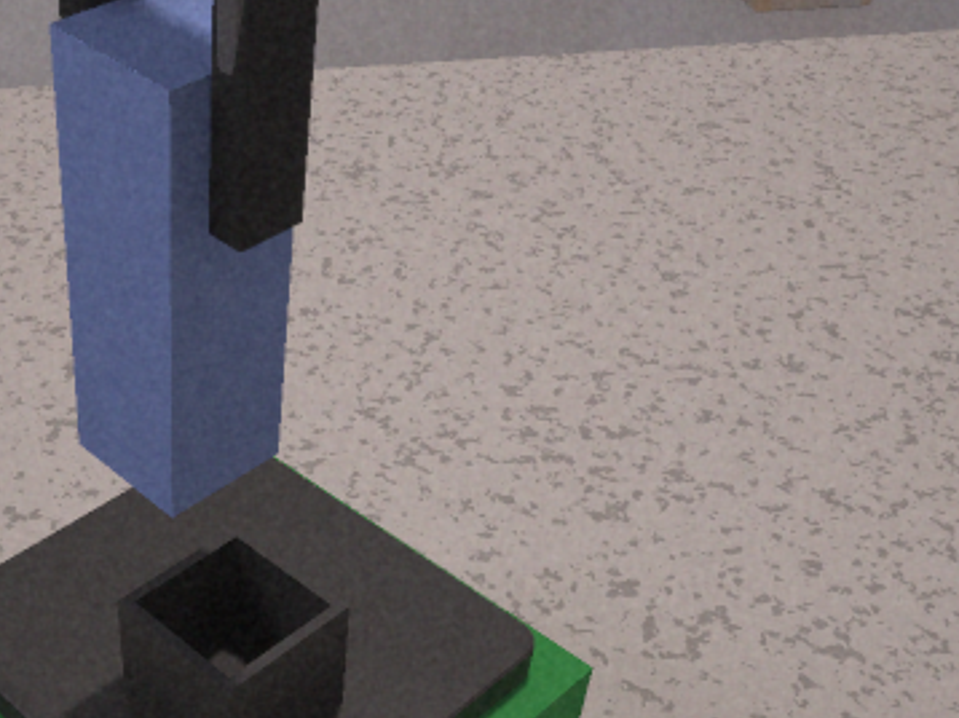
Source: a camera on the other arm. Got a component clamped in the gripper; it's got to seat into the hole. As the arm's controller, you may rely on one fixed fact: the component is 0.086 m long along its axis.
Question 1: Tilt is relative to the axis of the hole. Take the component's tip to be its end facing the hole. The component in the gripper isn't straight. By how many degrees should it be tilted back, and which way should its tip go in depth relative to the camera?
2°, tip toward the camera
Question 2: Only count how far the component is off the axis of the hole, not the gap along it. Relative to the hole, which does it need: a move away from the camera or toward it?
toward
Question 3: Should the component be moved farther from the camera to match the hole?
No
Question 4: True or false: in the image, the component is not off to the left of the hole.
False
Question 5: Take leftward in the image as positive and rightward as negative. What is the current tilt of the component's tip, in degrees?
2°
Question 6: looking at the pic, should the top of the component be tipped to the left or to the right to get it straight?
left
